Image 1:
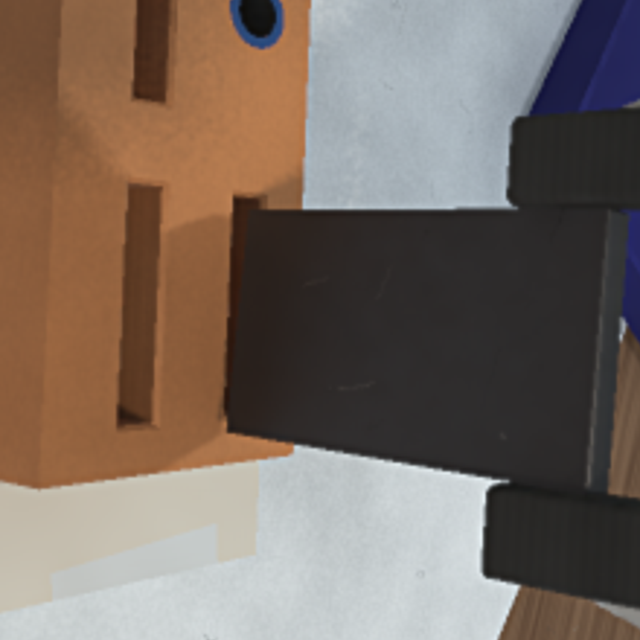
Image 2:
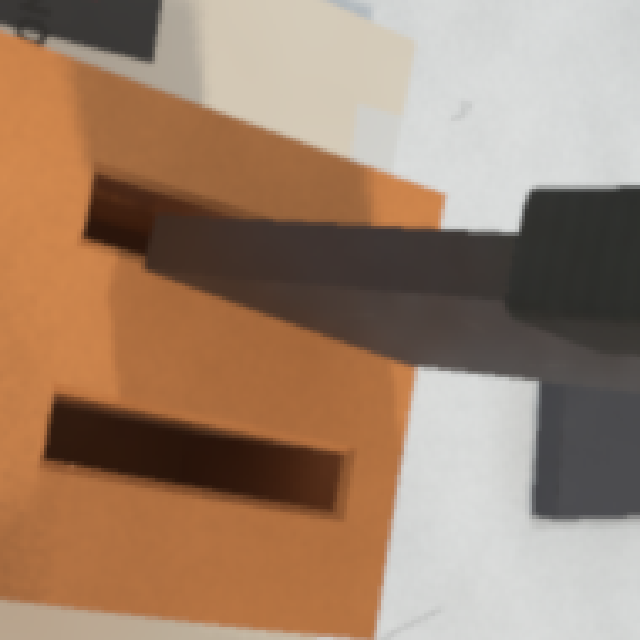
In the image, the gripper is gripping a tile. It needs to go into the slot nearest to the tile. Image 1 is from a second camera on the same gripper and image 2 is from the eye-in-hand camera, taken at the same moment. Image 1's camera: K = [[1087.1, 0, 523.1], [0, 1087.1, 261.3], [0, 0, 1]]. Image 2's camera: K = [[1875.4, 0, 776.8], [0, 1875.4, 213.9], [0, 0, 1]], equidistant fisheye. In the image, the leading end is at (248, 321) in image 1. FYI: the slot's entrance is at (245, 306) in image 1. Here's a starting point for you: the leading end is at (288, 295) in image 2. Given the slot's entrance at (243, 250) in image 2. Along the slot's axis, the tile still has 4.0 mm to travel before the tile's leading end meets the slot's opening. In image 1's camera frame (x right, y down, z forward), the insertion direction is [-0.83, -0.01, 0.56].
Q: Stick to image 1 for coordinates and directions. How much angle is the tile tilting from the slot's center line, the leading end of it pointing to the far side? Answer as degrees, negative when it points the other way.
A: +1
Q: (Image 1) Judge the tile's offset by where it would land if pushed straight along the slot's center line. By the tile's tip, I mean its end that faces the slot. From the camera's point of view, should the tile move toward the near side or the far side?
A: Toward the far side.
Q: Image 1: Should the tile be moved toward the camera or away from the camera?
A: away from the camera
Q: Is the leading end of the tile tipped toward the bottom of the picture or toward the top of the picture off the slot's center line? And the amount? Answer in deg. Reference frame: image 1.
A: up, 1°
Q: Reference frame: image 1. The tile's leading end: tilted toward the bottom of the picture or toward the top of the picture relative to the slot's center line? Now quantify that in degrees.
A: up, 1°
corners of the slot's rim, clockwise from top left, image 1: (236, 195), (264, 198), (255, 414), (226, 417)
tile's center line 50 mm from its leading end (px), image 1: (576, 348)
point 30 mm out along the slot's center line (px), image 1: (420, 313)
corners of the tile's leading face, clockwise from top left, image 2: (155, 213), (418, 316), (407, 366), (140, 269)
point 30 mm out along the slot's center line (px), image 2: (535, 259)
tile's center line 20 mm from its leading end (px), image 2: (483, 312)
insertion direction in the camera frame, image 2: [-0.83, -0.01, 0.56]
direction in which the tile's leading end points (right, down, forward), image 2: [-0.83, -0.03, 0.55]
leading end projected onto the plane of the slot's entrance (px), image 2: (254, 293)
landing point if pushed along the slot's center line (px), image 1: (227, 320)
